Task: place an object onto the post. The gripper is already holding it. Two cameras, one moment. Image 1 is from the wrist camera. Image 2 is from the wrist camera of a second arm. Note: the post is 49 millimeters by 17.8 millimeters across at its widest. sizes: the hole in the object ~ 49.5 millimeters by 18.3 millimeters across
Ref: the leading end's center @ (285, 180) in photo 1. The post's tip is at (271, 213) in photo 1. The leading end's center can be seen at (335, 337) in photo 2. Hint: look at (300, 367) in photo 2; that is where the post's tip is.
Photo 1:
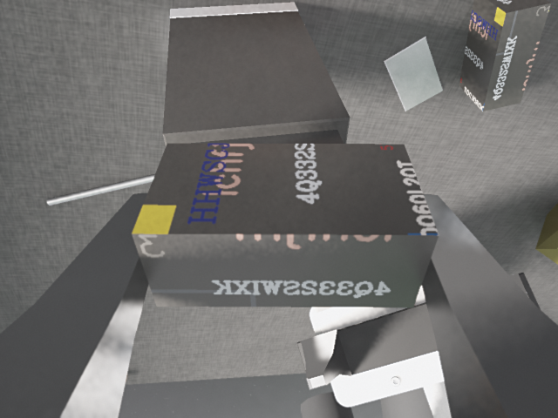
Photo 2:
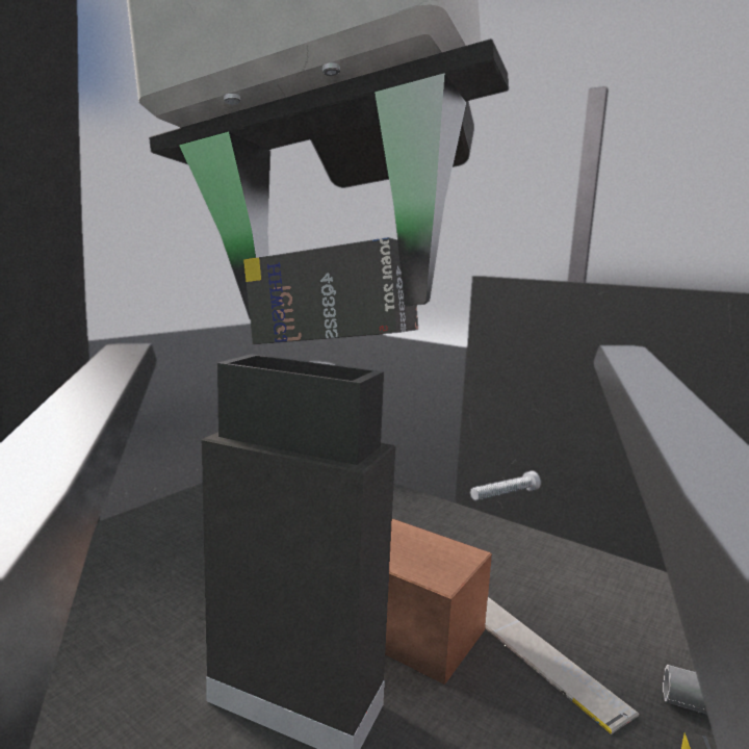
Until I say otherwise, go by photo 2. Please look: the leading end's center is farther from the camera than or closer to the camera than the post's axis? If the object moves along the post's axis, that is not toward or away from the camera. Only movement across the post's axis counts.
farther
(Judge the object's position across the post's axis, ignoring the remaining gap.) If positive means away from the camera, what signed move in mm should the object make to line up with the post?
-14.9 mm
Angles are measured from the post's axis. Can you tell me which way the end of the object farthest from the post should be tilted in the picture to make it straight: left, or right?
Right
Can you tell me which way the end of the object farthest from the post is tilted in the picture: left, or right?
Left
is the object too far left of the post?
no
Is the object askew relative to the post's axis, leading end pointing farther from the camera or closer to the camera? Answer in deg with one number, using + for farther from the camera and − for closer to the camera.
-8
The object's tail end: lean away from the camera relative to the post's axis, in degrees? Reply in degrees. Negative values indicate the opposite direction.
8
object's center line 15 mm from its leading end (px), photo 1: (285, 224)
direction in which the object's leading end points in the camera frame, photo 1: [0.01, -0.67, 0.75]
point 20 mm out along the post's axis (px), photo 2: (300, 302)
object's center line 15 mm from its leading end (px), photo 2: (331, 292)
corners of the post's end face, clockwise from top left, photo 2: (217, 362), (250, 354), (384, 371), (360, 383)
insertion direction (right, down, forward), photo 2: [-0.04, 0.98, 0.20]
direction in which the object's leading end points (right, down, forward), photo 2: [0.09, 0.99, 0.07]
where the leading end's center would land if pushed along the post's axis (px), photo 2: (334, 358)
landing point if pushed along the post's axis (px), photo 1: (280, 161)
